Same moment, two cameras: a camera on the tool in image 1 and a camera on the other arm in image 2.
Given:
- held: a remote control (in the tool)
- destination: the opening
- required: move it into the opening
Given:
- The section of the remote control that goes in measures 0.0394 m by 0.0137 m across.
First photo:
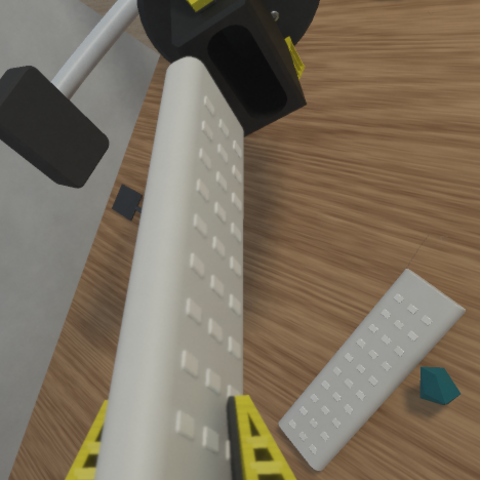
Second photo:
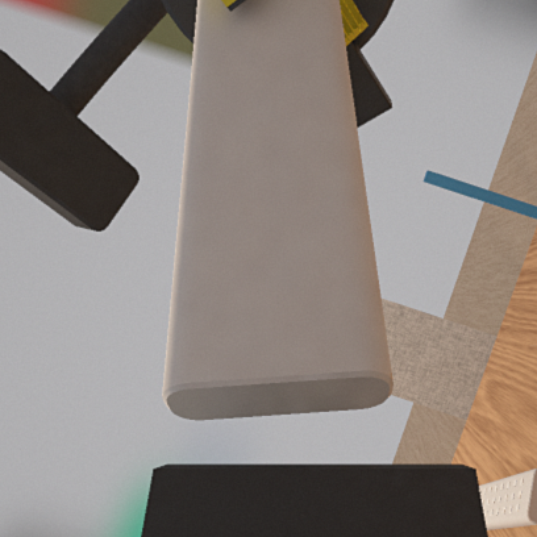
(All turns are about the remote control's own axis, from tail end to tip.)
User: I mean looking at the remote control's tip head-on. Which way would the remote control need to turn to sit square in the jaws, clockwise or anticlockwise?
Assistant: anticlockwise
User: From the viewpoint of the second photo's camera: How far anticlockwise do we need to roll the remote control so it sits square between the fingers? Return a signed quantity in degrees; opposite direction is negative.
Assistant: 31
